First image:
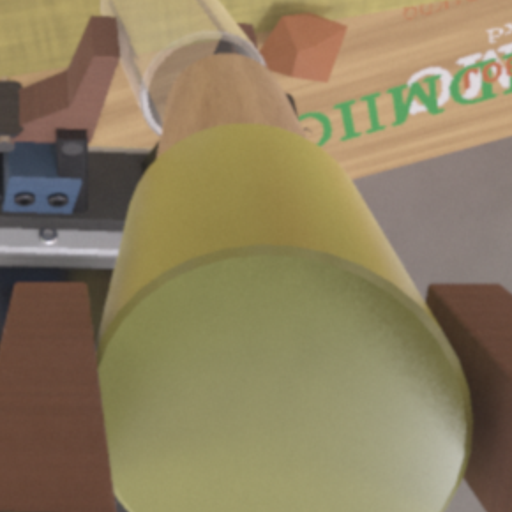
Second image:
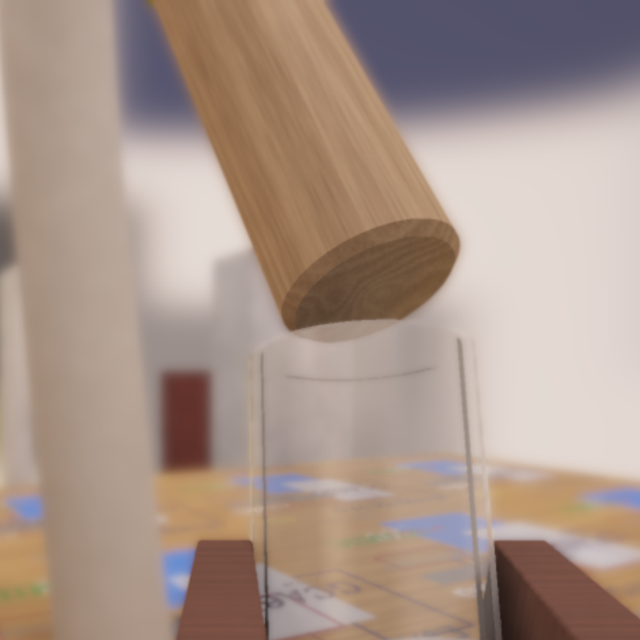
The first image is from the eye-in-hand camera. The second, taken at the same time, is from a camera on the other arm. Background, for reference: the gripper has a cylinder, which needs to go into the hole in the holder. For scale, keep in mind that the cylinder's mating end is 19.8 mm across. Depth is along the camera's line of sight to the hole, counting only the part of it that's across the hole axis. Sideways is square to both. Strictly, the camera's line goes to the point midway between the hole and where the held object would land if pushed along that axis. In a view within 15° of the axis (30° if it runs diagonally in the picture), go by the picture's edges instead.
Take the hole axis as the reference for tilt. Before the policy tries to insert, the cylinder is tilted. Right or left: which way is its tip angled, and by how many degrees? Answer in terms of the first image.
Right, 5 degrees

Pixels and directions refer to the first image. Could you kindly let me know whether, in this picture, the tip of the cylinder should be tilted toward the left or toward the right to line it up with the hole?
The tip should be tilted toward the left.

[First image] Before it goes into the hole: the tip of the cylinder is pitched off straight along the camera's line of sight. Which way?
Away from the lens

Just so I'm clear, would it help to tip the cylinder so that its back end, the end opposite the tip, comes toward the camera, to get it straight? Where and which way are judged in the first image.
No

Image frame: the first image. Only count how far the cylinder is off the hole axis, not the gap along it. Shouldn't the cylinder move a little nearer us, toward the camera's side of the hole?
Yes

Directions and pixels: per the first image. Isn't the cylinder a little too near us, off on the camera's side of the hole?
No
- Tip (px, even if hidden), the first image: (225,110)
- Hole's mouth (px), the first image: (204,92)
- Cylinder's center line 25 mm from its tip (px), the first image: (230,145)
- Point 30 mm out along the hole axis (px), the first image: (257,181)
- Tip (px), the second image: (374,294)
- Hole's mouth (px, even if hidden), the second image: (358,355)
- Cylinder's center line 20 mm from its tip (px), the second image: (308,158)
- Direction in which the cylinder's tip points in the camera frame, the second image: [0.28, 0.87, -0.42]
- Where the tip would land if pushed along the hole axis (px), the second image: (377,354)
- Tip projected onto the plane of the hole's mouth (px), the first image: (215,93)
